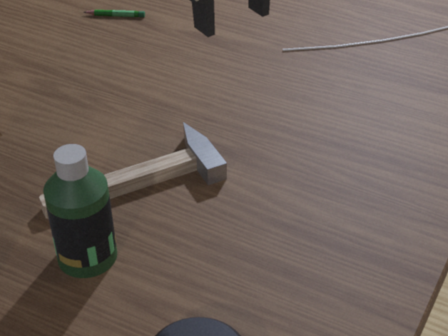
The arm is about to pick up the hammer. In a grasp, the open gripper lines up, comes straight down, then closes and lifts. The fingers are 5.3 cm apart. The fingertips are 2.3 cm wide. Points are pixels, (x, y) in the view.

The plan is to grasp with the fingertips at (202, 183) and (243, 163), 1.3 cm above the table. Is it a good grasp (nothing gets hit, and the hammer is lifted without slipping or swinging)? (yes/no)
yes
